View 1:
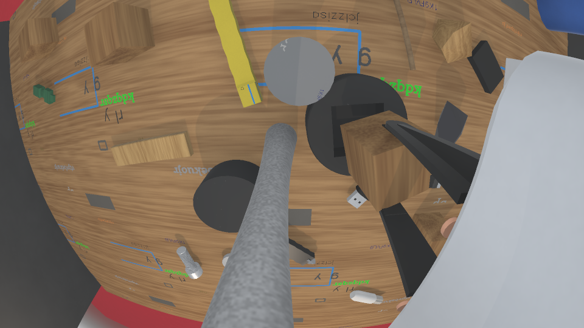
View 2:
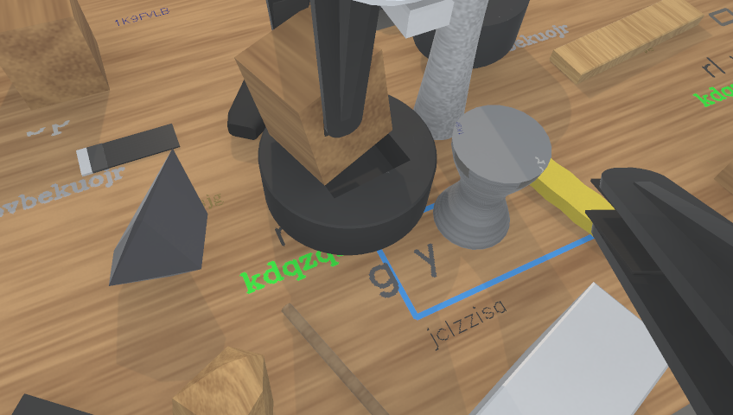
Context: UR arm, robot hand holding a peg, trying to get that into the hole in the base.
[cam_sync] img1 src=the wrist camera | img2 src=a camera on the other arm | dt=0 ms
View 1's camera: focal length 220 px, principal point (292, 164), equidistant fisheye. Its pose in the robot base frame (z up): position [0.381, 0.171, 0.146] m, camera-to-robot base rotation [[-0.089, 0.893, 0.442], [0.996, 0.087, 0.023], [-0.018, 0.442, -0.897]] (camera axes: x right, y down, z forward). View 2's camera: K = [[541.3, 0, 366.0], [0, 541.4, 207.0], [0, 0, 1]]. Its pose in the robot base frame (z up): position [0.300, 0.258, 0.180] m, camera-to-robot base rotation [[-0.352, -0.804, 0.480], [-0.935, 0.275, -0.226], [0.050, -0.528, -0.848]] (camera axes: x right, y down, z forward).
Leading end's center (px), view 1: (369, 142)
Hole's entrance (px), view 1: (358, 130)
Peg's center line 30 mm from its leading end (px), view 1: (395, 165)
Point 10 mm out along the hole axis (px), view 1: (363, 135)
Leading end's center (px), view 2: (330, 132)
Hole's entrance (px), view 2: (349, 147)
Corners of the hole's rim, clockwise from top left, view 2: (289, 135), (362, 102), (410, 160), (334, 198)
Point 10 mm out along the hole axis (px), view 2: (350, 130)
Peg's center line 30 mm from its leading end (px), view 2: (312, 74)
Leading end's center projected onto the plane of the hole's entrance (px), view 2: (330, 142)
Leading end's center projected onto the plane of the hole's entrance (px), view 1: (366, 138)
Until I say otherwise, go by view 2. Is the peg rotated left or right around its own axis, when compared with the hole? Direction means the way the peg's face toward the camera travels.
Right
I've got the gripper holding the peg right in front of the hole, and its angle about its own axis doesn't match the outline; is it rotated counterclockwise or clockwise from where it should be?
It's rotated 9° counterclockwise from where it should be.
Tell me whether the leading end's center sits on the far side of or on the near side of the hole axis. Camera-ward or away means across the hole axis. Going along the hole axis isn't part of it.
Far side
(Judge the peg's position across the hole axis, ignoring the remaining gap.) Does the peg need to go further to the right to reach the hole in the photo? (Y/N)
Y
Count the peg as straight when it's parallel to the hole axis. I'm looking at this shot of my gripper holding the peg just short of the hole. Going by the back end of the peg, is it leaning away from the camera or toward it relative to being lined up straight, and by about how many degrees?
Toward the camera, 2°
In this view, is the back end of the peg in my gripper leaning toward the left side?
Yes
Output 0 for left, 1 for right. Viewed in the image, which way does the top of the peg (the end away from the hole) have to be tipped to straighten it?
1
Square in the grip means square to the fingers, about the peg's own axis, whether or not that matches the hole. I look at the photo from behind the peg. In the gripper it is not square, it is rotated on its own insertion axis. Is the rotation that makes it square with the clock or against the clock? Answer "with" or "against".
with
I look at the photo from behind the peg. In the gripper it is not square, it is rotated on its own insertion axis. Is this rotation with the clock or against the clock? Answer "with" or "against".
against
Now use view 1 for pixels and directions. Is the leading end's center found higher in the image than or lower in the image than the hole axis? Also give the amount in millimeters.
Lower, 5 mm
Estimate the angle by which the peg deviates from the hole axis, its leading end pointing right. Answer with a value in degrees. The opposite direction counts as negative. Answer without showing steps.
-10
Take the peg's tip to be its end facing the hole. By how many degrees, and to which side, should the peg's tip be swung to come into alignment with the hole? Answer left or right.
10 degrees, right
